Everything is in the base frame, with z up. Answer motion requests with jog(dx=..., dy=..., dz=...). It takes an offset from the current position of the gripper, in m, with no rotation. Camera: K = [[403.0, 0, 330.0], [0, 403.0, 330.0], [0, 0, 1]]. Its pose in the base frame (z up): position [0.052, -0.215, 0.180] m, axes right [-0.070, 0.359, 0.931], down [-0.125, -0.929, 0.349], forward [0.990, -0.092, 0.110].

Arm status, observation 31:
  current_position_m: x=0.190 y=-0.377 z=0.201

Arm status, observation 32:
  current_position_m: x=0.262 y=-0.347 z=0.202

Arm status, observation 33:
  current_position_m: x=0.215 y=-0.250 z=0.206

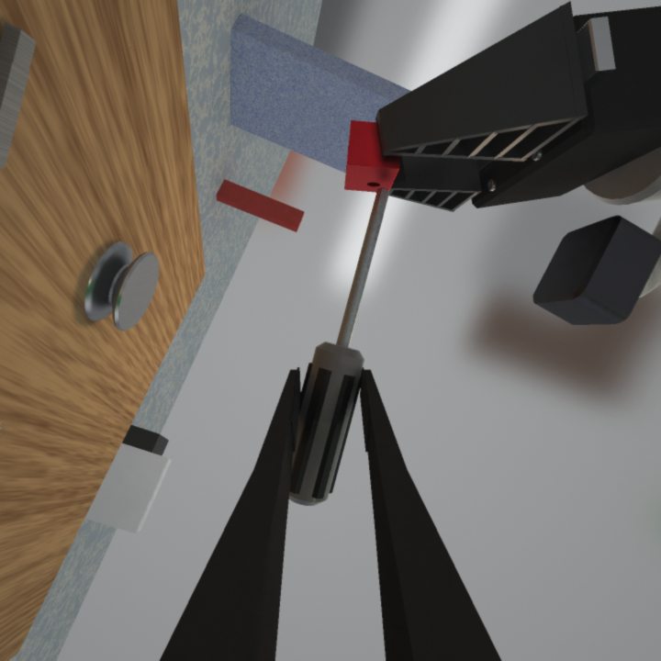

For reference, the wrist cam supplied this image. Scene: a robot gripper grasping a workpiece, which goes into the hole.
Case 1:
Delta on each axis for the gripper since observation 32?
x=-0.047 y=0.097 z=0.004

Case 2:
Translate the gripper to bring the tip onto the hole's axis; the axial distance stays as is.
jog(dx=0.002, dy=-0.001, dz=-0.004)
